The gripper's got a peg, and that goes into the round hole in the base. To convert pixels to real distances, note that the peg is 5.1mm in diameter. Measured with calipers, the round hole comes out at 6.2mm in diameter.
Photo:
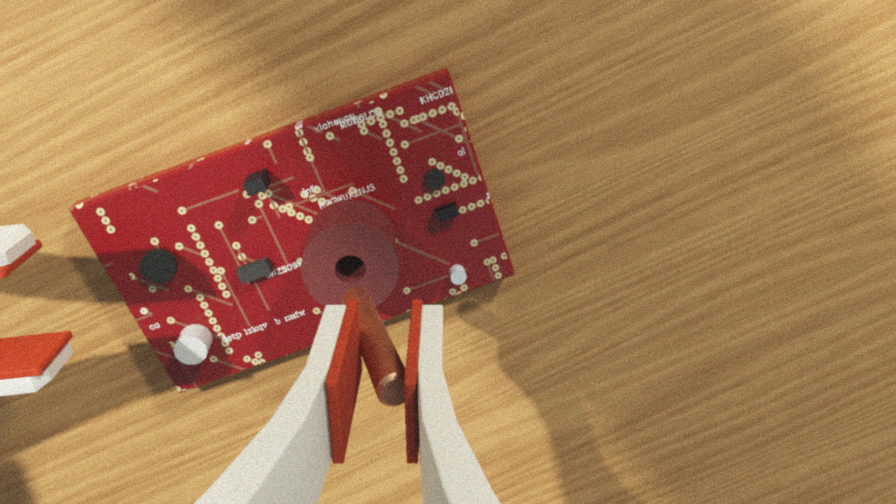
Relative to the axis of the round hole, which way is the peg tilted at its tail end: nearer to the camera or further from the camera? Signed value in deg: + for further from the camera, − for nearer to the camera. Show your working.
Tip at (355, 299)
30 mm back along its center line: (389, 377)
If it were straight, that would be at (352, 393)
The difference has a component of 14.9 px nearer to the camera
At about 6.15 px/mm, that's 14.9 / 6.15 = 2.4 mm
Its tail end leans asin(2.4 / 30) = 5° that way, so its tip points further from the camera
=> -5

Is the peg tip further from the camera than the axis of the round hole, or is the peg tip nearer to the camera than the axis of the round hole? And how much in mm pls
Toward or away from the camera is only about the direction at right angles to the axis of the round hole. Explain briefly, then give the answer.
Tip at (355, 299), round hole at (350, 269)
Gap along the axis ≈ 15.8 mm
Pushed straight in, it lands at (356, 264)
Its miss has a component of 5.1 px nearer to the camera
Scale that way ≈ 4.56 px/mm
Offset = 5.1 / 4.56 = 1.1 mm
=> Nearer, 1.1 mm
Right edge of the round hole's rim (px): (365, 270)
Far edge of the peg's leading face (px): (355, 308)
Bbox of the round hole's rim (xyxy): [334, 255, 365, 283]
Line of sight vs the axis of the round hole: 23 deg
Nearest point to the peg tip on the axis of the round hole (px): (348, 304)
